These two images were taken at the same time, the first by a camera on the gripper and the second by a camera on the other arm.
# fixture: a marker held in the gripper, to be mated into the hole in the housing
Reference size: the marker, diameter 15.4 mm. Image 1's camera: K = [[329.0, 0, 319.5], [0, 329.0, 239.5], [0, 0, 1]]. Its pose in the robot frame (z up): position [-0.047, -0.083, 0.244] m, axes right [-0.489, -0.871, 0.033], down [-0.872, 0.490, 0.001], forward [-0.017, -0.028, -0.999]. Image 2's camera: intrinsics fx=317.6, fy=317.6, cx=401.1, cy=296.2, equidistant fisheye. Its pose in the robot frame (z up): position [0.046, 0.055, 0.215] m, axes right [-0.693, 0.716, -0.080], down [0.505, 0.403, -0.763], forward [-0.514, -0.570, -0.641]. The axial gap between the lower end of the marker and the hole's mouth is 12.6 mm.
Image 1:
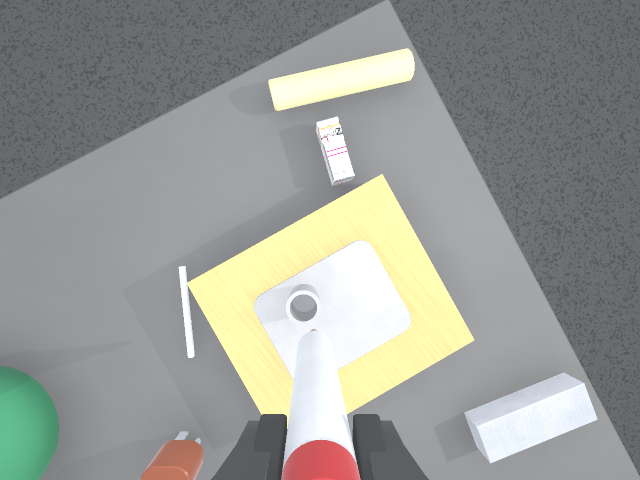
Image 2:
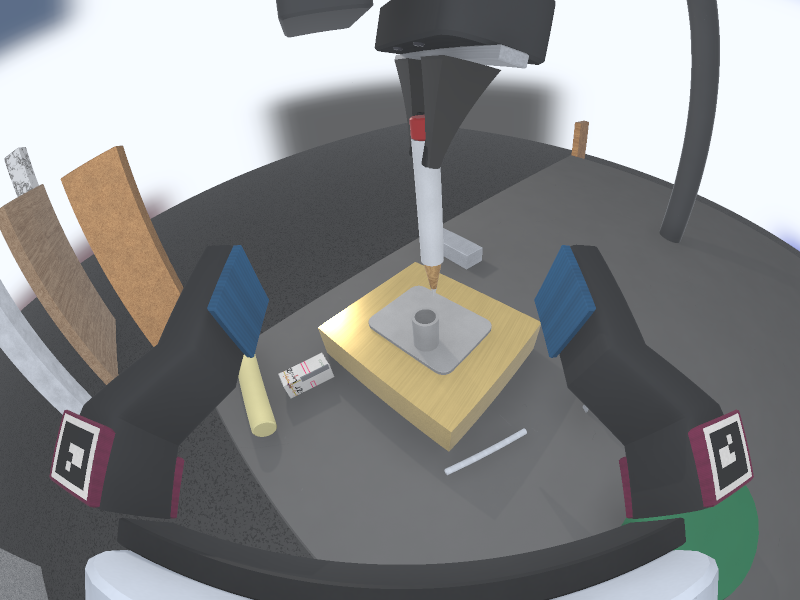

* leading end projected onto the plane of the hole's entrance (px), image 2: (434, 308)

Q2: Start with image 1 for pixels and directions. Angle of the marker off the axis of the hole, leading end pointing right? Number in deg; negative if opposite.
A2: 0
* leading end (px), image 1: (313, 329)
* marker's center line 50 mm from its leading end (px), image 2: (431, 236)
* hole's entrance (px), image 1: (303, 307)
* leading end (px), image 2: (433, 295)

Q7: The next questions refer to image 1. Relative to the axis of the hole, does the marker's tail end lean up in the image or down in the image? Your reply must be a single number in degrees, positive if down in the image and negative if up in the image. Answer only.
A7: -1
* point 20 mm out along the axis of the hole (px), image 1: (302, 315)
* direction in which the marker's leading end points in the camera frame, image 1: [-0.03, 0.02, 1.00]

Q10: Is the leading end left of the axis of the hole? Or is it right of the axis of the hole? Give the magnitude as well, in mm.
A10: right, 5.9 mm

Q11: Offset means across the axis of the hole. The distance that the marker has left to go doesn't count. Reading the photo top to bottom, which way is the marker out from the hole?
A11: Toward the bottom

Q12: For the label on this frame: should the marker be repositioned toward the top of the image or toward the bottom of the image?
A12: Top
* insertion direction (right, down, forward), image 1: [-0.03, 0.00, 1.00]
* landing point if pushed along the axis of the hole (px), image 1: (313, 323)
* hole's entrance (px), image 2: (425, 316)
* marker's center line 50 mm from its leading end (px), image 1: (315, 361)
